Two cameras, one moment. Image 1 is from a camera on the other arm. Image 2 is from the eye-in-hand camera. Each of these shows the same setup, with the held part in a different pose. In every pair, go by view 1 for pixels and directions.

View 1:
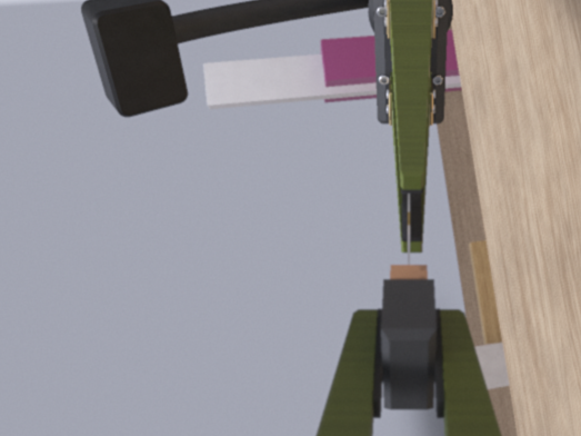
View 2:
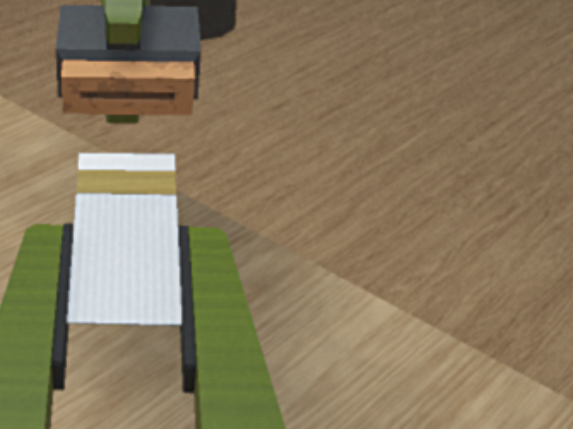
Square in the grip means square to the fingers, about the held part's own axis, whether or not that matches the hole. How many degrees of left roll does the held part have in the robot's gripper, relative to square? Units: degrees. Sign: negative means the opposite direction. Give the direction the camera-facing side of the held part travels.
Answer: 0.0

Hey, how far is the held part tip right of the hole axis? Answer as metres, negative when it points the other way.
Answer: 0.0000

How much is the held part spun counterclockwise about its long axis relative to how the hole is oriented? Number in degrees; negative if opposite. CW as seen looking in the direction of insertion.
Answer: 0.0
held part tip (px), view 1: [408, 257]
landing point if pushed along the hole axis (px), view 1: [408, 300]
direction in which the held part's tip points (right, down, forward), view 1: [0.00, 0.58, -0.82]

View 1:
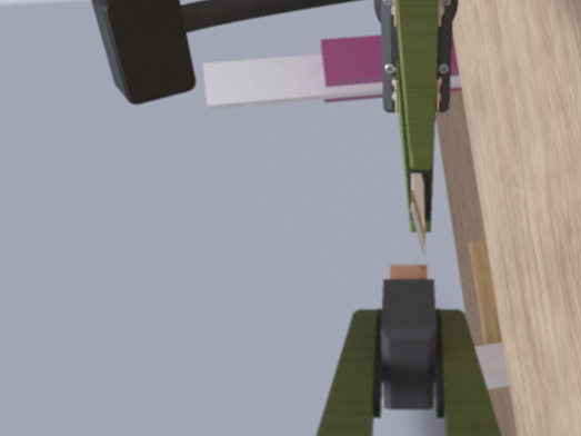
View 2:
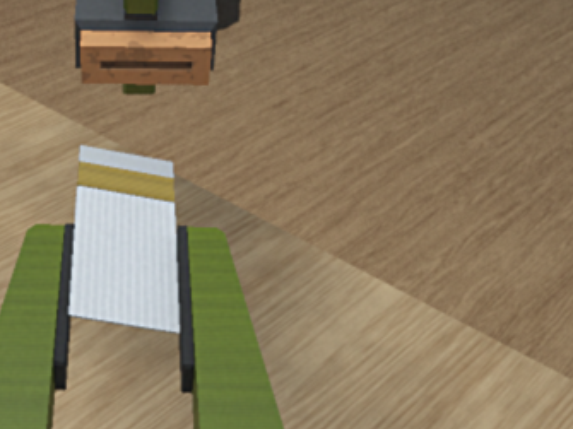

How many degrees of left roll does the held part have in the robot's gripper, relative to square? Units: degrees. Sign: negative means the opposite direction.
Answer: 12.9

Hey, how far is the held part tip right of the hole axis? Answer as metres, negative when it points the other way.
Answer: 0.0028

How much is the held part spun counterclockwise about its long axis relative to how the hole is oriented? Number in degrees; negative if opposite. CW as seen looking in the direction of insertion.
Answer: -12.9
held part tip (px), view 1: [418, 234]
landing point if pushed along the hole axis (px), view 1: [419, 291]
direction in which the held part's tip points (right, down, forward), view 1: [-0.01, 0.58, -0.82]

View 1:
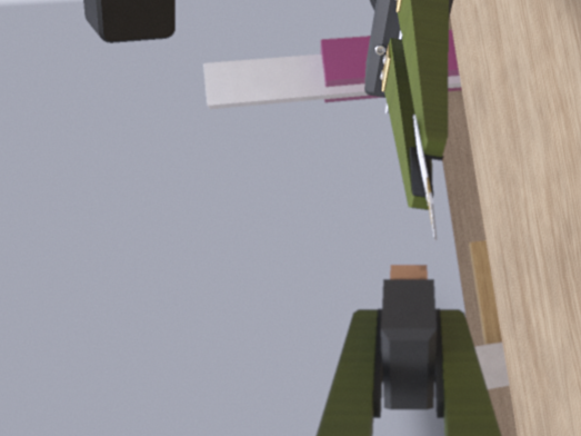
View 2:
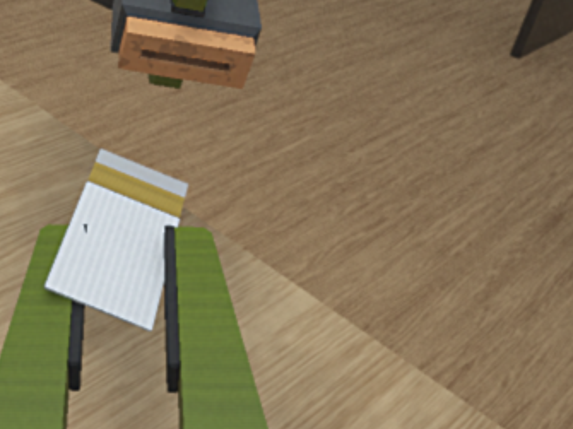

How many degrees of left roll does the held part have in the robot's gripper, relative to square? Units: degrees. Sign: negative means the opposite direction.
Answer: 18.2

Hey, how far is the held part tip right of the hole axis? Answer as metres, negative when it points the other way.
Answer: 0.0074

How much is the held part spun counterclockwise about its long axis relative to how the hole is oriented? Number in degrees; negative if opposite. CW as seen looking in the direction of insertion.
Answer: -6.5
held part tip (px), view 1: [434, 222]
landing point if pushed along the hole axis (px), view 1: [437, 281]
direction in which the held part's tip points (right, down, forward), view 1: [0.13, 0.73, -0.67]

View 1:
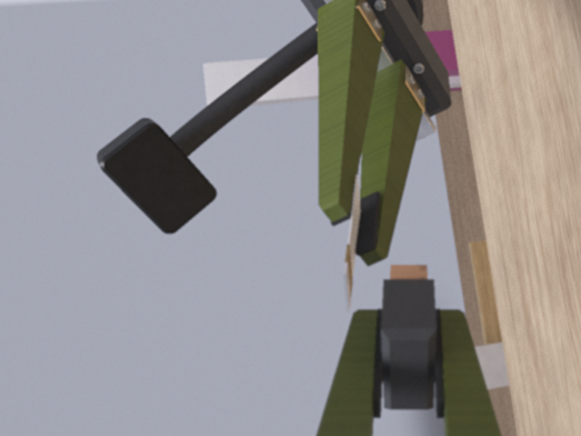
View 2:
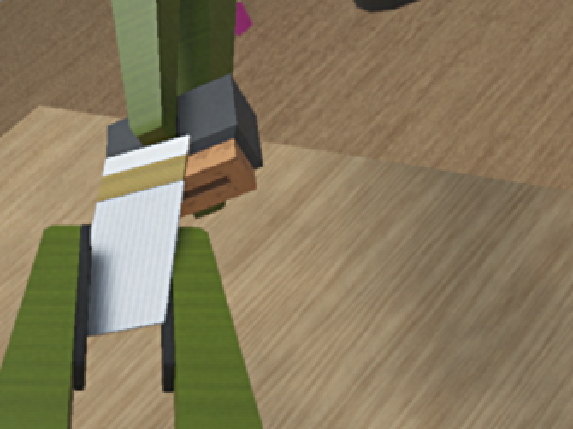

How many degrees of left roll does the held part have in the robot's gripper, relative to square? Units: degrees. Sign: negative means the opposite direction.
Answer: -31.0

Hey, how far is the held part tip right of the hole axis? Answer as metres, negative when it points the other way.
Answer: -0.0164

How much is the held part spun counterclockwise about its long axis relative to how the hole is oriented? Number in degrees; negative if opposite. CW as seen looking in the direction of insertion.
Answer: 0.8
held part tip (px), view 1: [346, 293]
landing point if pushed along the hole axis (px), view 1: [345, 303]
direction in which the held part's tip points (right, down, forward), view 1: [-0.03, 0.71, -0.70]
